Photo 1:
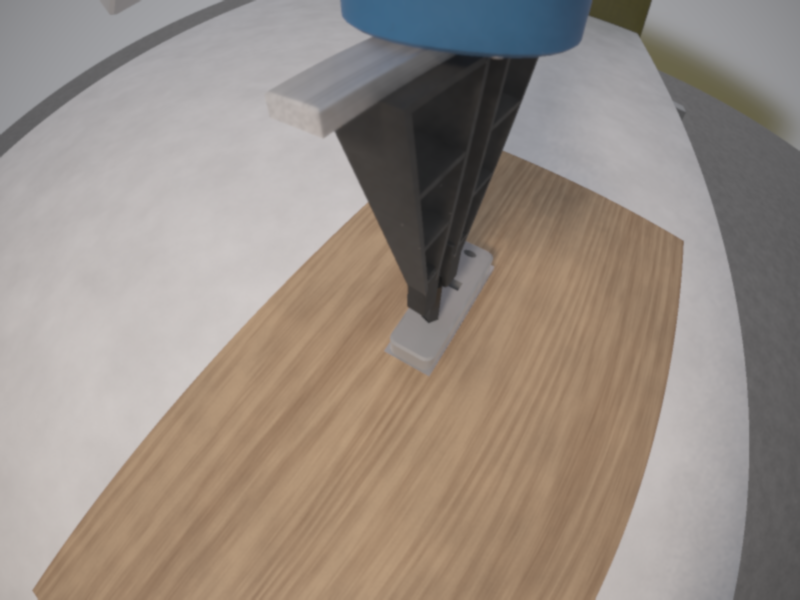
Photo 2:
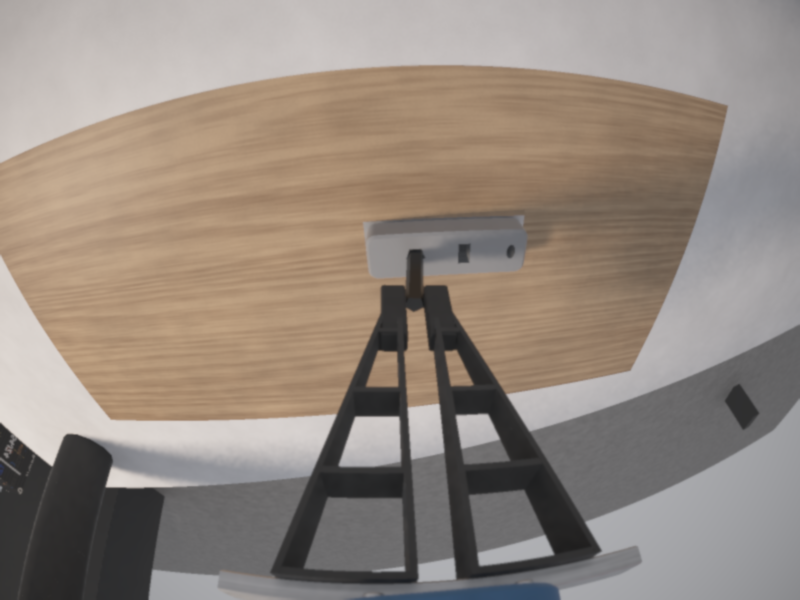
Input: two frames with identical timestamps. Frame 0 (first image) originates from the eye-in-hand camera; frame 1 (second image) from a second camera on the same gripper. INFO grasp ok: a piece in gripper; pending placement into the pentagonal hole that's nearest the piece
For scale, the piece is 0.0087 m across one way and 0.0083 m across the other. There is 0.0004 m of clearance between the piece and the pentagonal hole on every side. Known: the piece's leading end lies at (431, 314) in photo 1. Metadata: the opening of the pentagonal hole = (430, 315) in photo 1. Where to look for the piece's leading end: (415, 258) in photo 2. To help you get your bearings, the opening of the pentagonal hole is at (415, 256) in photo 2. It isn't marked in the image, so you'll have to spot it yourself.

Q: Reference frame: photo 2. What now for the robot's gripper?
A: Swing the piece's tail end 4 degrees to the right, pivoting on its tip. Roll it 4 degrees anticlockwise, as seen from its tail end. Shift the piece 0.7 mm toward the viewer. Then guide it straight in.
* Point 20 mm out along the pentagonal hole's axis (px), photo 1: (432, 296)
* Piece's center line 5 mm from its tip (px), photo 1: (431, 311)
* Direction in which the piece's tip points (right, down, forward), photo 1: [0.03, 0.46, 0.89]
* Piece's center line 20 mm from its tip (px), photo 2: (414, 282)
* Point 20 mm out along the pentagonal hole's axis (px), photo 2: (418, 278)
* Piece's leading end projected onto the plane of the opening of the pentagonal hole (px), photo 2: (415, 257)
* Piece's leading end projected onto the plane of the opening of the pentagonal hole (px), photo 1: (431, 316)
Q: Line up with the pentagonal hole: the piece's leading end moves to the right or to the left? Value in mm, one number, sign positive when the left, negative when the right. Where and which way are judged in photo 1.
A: +0.5
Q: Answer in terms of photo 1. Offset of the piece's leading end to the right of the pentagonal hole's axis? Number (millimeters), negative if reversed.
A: +0.5
